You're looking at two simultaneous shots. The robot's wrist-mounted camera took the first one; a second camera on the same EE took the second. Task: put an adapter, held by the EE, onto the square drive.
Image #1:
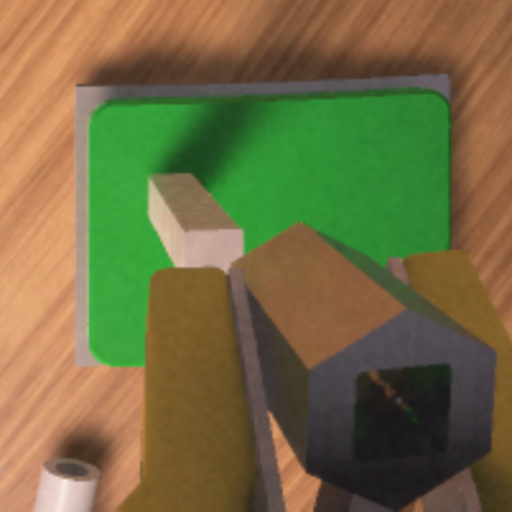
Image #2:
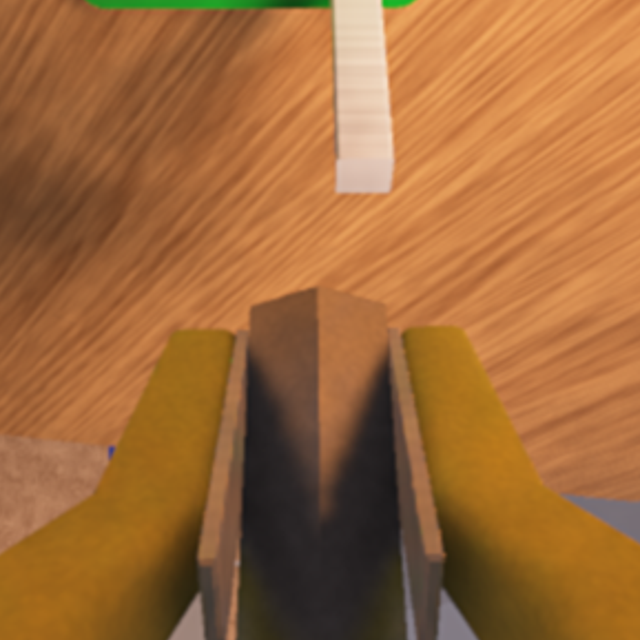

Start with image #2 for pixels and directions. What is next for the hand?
Shift the adapter 5.4 mm right. Then guide it straight on.
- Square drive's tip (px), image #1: [213, 258]
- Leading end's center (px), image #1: [298, 297]
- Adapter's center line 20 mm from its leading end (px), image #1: [350, 355]
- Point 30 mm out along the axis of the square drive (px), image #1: [263, 329]
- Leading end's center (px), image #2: [318, 321]
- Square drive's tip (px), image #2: [364, 176]
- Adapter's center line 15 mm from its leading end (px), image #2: [319, 470]
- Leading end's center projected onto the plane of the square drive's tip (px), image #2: [316, 175]
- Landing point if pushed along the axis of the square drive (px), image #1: [263, 258]
